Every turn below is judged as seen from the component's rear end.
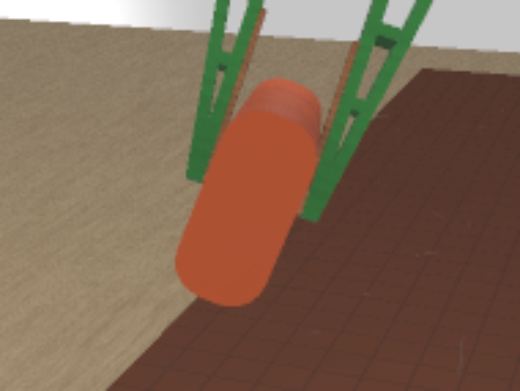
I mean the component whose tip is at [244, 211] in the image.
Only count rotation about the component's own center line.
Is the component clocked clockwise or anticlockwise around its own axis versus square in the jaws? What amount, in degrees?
3.4° anticlockwise
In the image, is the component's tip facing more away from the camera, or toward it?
toward
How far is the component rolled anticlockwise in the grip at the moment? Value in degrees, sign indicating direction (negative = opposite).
+3.4
